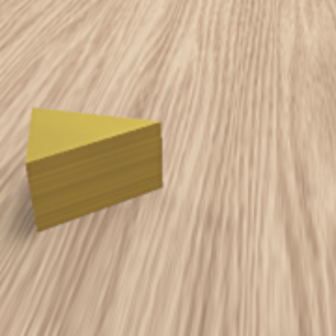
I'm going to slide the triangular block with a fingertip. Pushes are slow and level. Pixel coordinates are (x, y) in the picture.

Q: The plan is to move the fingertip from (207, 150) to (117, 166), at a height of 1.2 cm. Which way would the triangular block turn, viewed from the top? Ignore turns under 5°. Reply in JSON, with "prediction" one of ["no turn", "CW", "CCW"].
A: {"prediction": "CW"}
